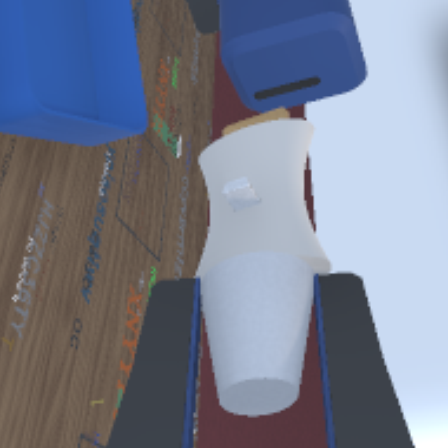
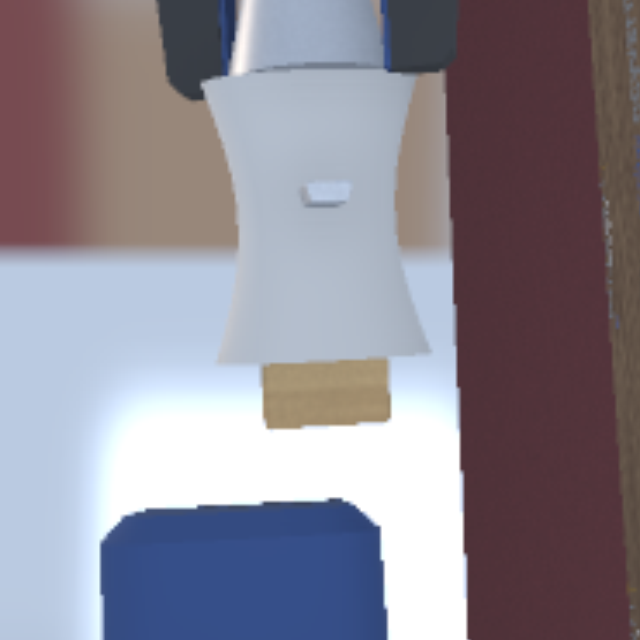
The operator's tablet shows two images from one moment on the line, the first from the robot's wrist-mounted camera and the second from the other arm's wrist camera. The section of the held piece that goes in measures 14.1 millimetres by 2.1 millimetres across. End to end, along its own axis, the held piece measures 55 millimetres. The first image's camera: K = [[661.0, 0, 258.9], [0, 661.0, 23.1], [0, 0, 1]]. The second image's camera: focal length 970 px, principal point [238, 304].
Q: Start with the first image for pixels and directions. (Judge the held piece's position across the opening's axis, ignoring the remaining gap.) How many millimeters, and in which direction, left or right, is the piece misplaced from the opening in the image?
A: 7 mm, left
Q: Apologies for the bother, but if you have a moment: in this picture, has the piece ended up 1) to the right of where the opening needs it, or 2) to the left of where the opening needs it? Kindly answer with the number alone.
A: 2
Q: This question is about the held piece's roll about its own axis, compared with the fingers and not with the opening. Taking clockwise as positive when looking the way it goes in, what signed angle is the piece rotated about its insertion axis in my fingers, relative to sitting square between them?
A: -21.5°
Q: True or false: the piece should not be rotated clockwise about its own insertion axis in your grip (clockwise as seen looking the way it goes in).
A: False
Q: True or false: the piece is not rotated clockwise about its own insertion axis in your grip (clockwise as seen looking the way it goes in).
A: True
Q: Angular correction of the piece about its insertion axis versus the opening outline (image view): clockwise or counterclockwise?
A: clockwise
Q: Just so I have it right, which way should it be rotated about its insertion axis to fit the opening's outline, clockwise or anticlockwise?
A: Clockwise
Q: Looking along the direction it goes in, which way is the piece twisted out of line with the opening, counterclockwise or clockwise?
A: It's twisted 6.1° counterclockwise out of line.
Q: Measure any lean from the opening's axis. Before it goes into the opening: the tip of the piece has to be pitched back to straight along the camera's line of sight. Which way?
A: Toward the lens
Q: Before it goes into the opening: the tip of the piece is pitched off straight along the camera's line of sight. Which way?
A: Away from the lens
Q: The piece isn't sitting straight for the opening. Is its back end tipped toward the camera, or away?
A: Toward
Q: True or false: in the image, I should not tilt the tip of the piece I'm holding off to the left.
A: False
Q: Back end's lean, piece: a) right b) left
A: b
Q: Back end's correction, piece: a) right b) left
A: a
